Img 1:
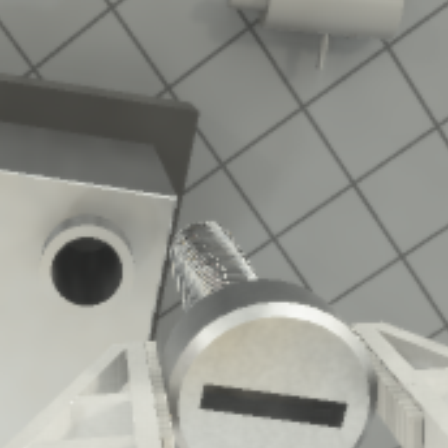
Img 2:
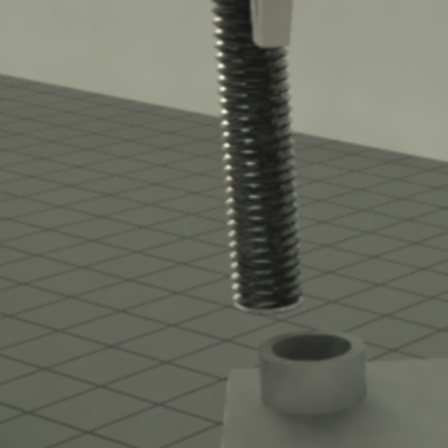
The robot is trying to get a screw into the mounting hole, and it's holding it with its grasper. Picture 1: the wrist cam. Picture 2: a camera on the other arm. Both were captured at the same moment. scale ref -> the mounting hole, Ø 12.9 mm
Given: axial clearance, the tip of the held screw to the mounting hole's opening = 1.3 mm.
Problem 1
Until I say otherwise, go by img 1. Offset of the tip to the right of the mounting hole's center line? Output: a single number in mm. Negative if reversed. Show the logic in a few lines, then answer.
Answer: Tip at (202, 252), mounting hole at (86, 271)
Gap along the axis ≈ 1.3 mm
Pushed straight in, it lands at (201, 251)
Its miss has a component of 116.3 px to the right
Scale that way ≈ 5.65 px/mm
Offset = 116.3 / 5.65 = 20.6 mm
So: 20.6
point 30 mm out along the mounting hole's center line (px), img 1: (86, 327)
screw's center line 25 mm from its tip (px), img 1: (221, 294)
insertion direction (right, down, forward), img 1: [0.04, -0.33, 0.94]
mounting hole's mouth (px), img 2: (311, 347)
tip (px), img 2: (268, 304)
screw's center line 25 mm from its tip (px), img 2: (259, 166)
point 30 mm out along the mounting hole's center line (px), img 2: (302, 172)
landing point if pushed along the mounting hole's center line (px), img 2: (269, 311)

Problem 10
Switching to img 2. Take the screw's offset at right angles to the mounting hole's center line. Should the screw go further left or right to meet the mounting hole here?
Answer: right

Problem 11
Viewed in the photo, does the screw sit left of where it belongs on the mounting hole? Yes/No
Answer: Yes
